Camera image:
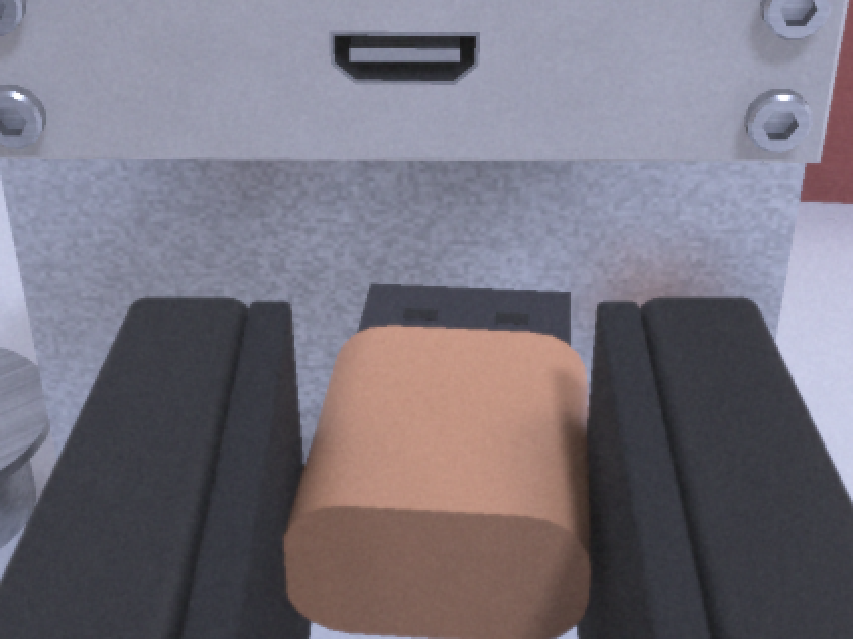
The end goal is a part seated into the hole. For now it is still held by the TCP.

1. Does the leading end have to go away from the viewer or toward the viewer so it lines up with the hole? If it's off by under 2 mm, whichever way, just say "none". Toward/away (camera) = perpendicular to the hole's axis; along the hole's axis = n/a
none
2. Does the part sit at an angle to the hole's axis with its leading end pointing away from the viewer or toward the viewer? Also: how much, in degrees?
away, 2.7°
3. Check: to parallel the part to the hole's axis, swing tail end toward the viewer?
no
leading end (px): x=470, y=313
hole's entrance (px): x=404, y=58
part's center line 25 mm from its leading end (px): x=439, y=542
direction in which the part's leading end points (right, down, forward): [0.09, -0.50, 0.86]
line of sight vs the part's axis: 30.2°
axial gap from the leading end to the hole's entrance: 48 mm
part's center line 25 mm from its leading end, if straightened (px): x=475, y=561
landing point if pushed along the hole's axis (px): x=464, y=56
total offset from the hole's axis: 6 mm
